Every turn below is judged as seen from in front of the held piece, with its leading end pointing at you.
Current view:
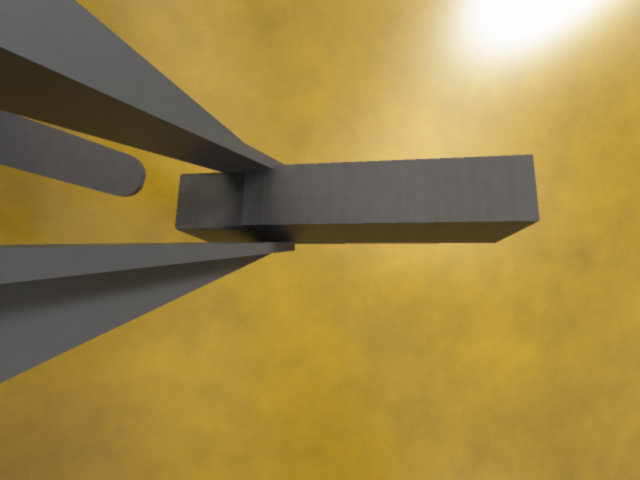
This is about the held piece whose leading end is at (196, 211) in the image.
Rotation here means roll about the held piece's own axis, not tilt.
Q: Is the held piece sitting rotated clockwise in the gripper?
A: no
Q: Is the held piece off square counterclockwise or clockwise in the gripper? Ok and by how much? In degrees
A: counterclockwise, 11 degrees
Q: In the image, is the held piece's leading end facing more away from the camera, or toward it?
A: away
